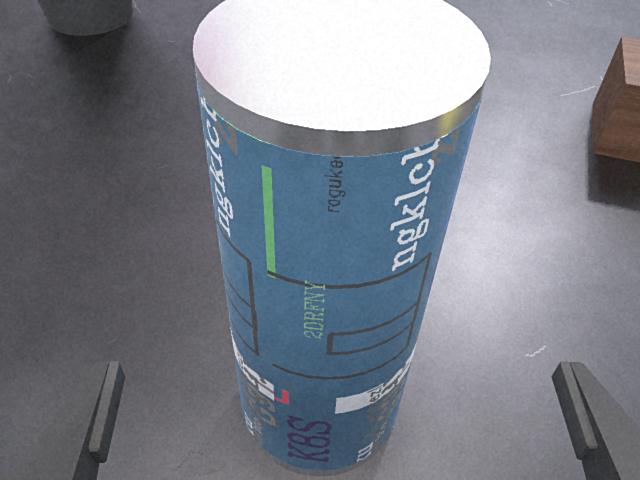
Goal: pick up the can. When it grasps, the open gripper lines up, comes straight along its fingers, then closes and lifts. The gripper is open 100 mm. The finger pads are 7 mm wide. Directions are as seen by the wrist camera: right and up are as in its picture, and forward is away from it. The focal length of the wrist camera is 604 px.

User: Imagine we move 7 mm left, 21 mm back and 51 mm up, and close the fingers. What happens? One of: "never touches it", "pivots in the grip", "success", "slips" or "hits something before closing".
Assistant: success
